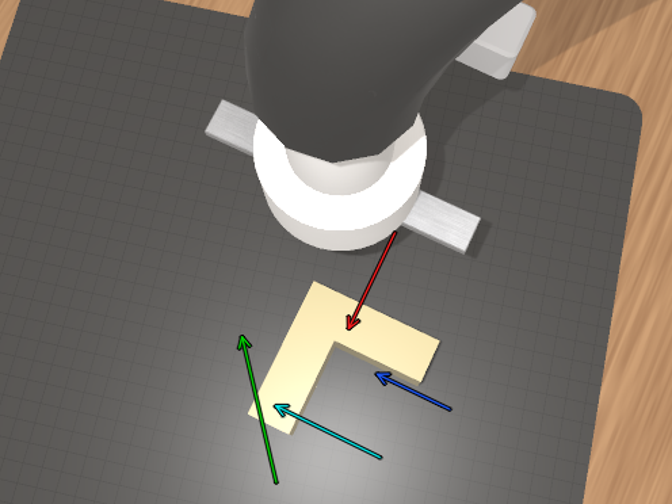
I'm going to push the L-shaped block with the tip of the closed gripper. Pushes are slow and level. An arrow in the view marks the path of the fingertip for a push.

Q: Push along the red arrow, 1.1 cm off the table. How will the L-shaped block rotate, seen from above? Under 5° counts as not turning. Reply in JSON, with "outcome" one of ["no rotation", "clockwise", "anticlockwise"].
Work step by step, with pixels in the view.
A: The push goes from [394, 232] to [348, 328].
In the view, it goes mostly down.
The center of mass is at [335, 353].
The push's line passes through the center of mass.
Pushing down, through the center of mass, slides it with almost no turn.
Answer: {"outcome": "no rotation"}
